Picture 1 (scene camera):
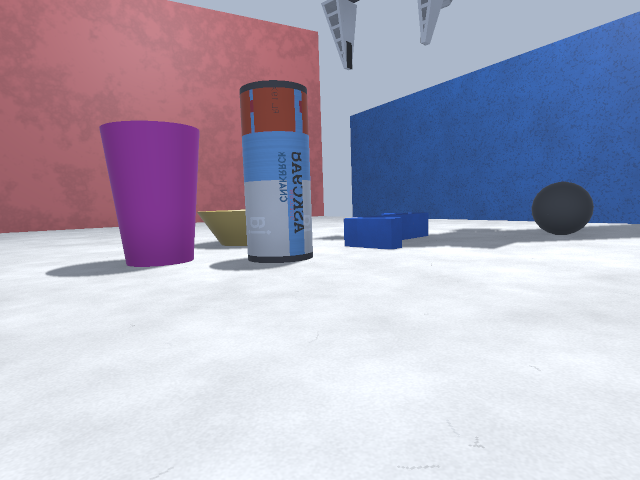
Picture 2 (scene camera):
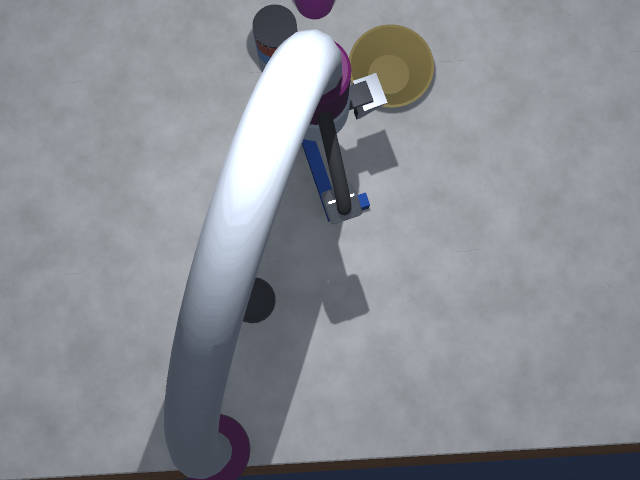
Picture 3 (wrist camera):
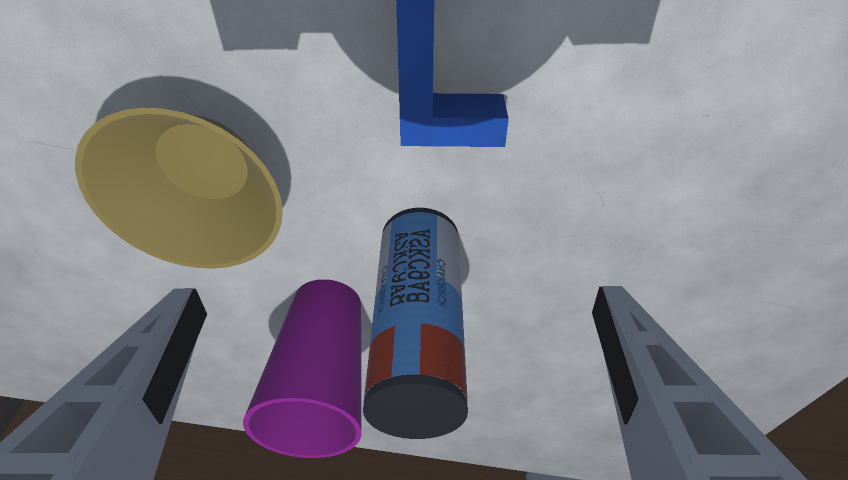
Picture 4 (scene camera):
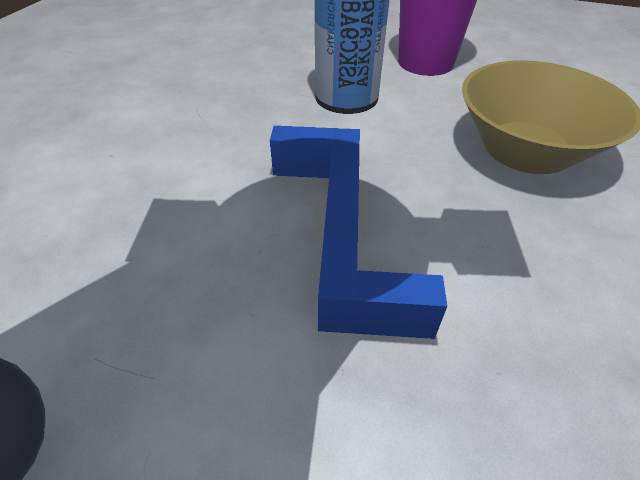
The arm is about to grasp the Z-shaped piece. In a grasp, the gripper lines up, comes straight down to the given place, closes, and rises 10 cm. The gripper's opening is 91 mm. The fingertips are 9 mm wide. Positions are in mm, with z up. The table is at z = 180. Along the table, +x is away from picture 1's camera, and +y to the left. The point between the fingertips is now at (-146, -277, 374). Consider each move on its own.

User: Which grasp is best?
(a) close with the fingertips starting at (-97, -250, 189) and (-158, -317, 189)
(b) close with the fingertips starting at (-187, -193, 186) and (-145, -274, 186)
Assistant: (a)

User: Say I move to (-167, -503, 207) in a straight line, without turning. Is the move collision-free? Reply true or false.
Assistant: false

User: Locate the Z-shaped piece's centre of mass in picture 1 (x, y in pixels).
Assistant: (390, 227)

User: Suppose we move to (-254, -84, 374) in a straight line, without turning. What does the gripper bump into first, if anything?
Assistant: Nothing

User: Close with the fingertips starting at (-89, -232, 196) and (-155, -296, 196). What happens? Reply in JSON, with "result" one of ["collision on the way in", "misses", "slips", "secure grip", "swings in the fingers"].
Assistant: {"result": "secure grip"}

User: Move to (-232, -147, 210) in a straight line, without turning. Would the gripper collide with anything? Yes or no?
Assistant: Yes

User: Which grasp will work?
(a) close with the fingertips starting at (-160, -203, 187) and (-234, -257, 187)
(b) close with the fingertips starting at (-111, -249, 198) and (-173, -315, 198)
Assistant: (b)

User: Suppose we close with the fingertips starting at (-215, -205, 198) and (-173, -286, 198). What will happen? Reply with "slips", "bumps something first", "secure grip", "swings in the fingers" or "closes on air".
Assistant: bumps something first

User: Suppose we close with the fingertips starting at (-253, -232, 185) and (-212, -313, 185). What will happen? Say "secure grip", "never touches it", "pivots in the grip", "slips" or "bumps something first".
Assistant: never touches it
